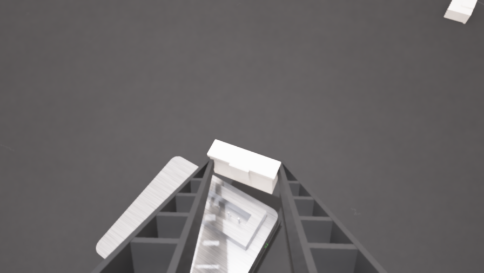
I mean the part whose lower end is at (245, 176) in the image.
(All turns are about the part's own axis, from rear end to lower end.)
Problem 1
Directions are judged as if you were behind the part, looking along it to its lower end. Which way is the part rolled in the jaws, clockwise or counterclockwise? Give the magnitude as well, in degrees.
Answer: clockwise, 22.1°
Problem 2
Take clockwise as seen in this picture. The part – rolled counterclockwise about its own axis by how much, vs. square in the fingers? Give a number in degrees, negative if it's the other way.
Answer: -22.1
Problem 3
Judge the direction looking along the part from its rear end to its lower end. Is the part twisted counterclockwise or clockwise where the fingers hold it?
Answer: clockwise
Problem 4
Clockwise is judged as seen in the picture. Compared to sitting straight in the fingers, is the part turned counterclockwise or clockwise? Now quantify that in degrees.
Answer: clockwise, 22.1°
